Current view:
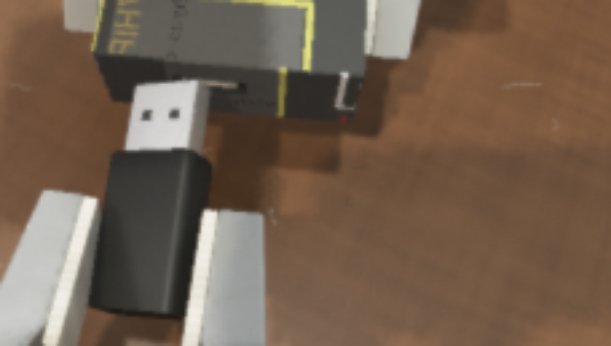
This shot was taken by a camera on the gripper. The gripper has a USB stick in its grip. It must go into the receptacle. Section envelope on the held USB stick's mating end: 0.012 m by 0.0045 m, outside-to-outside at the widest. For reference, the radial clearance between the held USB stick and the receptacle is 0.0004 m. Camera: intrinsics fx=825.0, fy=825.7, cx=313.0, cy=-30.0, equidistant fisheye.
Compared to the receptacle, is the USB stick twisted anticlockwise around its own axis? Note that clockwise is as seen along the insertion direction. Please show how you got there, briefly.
Across its leading end, its midline runs from [142, 89] to [204, 84]
Matched to the receptacle, that would run from [137, 83] to [209, 91]
So it's rolled about 26° anticlockwise
So: Yes
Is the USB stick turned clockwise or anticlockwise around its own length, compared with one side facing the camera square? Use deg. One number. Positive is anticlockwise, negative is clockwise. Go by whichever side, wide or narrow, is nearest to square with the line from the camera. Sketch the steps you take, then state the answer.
Across its leading end, its midline runs from [142, 89] to [204, 84]
Square to the camera, that would run from [136, 81] to [209, 93]
So it's rolled about 35° anticlockwise
So: 35
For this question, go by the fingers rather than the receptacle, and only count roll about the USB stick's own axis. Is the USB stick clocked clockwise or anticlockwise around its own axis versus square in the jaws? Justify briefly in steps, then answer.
Across its leading end, its midline runs from [142, 89] to [204, 84]
Square in the fingers, that would run from [137, 83] to [209, 91]
So it's rolled about 26° anticlockwise
So: Anticlockwise
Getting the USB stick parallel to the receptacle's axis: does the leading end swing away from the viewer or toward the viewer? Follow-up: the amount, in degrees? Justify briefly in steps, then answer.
If it were straight, the USB stick would be seen about 67° from end-on
It's seen about 68° from end-on
Its tail end leans 68 - 67 = 1° away from the viewer, so its leading end points toward the viewer
So: 1° away
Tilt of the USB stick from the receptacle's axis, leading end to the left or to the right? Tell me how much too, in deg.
1° right
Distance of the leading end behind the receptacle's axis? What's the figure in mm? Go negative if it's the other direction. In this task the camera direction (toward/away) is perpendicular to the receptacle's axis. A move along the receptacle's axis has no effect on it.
-5.8
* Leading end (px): [173, 87]
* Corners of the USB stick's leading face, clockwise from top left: [135, 84], [197, 78], [211, 90], [150, 95]
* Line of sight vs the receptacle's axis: 67°
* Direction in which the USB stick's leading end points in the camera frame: [0.08, -0.86, 0.51]
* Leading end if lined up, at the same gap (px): [206, 105]
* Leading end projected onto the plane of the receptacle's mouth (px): [176, 67]
